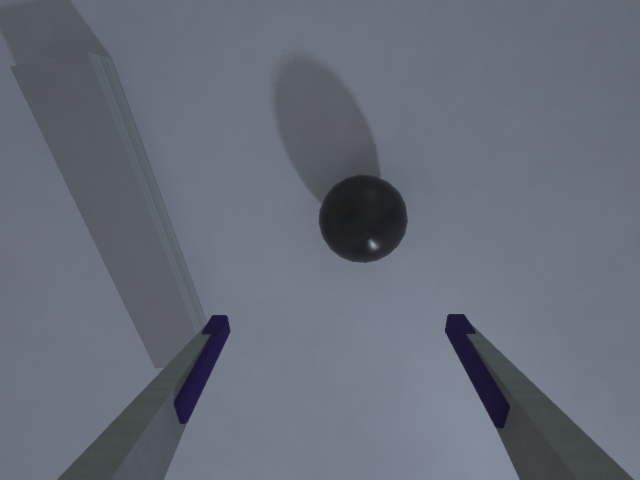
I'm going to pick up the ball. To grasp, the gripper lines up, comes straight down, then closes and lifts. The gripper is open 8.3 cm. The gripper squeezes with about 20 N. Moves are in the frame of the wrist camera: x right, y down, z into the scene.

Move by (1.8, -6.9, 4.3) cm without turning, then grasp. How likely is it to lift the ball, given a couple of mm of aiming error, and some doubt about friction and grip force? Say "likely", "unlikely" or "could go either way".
unlikely
